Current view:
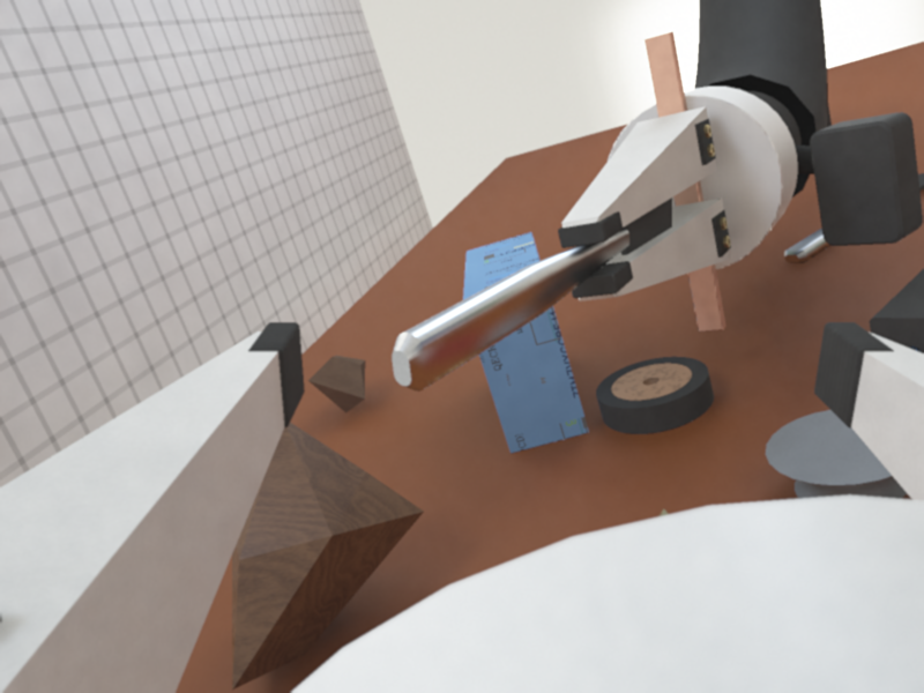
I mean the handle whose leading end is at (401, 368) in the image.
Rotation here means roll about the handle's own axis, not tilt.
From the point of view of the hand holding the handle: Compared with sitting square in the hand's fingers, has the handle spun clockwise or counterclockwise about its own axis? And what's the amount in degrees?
Counterclockwise, 12 degrees
